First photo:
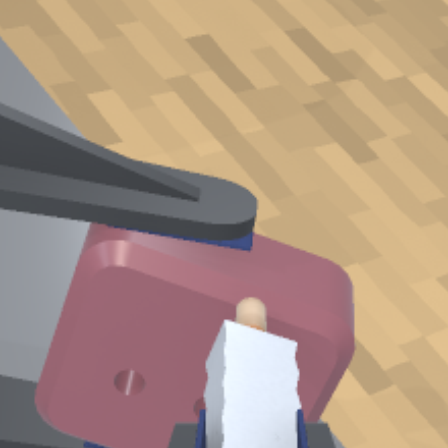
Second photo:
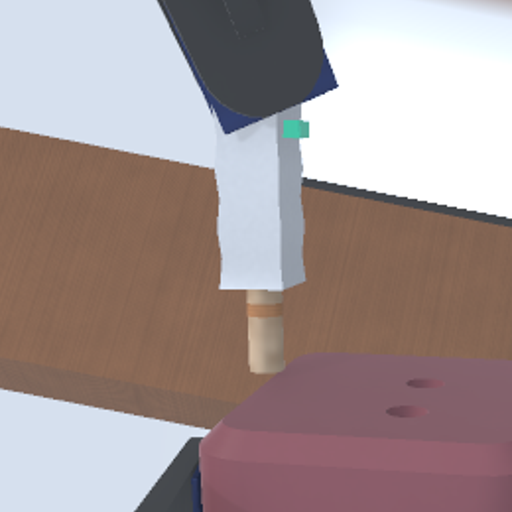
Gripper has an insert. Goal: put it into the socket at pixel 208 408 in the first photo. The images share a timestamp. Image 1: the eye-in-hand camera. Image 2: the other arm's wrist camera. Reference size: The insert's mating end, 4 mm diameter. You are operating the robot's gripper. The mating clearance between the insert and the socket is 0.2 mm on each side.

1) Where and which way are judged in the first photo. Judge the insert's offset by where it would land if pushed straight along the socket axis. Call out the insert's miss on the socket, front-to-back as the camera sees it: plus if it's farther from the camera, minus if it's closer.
-18.1 mm
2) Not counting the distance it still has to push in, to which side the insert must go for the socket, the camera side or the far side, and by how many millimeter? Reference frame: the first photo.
To the far side, 18.1 mm.
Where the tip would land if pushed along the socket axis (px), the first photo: [251, 306]
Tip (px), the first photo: [250, 309]
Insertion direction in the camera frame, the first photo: [0.07, -0.64, 0.76]
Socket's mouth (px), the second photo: [425, 383]
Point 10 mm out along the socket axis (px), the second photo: [426, 296]
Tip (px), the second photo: [267, 370]
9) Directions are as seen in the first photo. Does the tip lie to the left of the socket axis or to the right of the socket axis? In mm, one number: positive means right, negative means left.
+4.2
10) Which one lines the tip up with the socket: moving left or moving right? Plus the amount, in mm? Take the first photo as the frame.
Left, 4.2 mm
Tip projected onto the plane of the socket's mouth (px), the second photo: [267, 377]
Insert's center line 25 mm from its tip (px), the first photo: [251, 428]
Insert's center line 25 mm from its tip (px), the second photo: [259, 147]
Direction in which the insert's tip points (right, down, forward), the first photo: [0.02, -0.65, 0.76]
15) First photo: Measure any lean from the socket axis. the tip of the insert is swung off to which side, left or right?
left
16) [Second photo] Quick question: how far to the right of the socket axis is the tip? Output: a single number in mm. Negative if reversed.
-18.2
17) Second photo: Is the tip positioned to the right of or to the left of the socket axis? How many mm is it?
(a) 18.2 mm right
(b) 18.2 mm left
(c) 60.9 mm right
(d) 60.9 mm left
b
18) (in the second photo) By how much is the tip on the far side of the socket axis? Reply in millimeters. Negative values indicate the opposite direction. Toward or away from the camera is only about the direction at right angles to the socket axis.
+3.7
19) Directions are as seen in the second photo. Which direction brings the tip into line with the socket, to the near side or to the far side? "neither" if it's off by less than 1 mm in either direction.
Near side
